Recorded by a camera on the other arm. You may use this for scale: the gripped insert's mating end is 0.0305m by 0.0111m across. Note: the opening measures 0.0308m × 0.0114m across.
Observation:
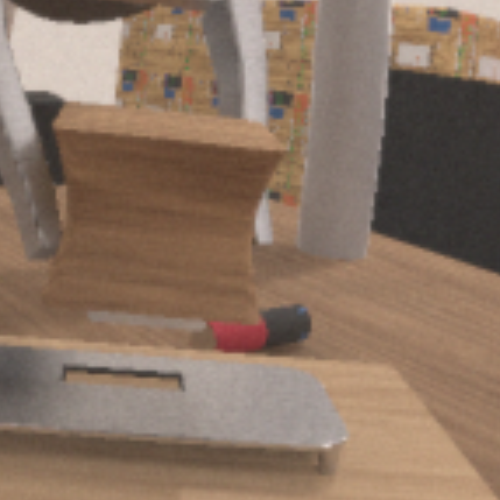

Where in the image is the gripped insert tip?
(145, 318)
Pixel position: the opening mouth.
(123, 377)
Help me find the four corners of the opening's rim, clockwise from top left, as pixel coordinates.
(67, 365), (178, 374), (181, 389), (64, 380)
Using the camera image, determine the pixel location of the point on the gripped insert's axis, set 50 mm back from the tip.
(167, 127)
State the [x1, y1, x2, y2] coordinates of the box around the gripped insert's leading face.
[89, 306, 202, 330]
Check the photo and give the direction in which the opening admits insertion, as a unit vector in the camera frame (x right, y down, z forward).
[-0.10, 0.95, 0.30]
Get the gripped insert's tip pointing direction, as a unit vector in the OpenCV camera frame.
[-0.11, 0.93, 0.36]
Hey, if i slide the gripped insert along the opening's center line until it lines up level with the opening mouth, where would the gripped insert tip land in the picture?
(139, 384)
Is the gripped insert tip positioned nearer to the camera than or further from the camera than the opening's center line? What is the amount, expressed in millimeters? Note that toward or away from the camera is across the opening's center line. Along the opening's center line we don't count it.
Can't tell exactly from this view: probably between 11.0 mm nearer and 1.0 mm further. I'd look again from closer, or from another side.
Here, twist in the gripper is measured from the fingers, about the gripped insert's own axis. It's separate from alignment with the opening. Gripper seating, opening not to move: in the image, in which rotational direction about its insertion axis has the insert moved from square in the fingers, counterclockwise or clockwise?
Clockwise
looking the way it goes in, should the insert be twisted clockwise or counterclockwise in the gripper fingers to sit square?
counterclockwise
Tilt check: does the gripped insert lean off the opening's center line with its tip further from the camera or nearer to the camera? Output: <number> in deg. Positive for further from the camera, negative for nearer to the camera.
3.7
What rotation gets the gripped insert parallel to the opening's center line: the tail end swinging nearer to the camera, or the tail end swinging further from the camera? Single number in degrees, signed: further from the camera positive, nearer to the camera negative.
3.7
